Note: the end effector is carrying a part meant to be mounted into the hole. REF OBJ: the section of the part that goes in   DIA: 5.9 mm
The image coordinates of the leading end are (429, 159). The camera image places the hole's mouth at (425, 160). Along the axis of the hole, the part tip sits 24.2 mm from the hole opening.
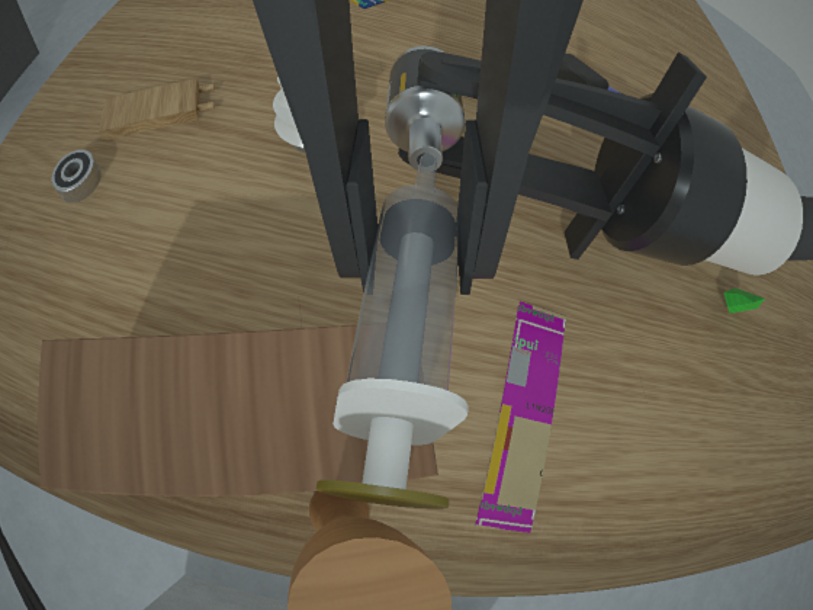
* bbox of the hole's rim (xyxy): [416, 153, 434, 166]
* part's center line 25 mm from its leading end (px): (419, 224)
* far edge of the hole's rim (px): (425, 166)
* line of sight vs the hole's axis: 37 degrees
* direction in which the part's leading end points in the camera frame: [0.11, -0.83, 0.54]
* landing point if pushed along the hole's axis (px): (427, 115)
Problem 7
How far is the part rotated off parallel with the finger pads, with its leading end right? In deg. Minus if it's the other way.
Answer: 6
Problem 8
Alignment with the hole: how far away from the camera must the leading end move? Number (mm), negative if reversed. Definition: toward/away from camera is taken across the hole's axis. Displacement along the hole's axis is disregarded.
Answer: 18.8
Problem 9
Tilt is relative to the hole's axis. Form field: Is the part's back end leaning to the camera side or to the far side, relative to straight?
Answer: The back end leans 2° to the far side.
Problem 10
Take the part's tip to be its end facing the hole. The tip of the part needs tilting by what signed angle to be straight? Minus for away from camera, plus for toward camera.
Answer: -2°
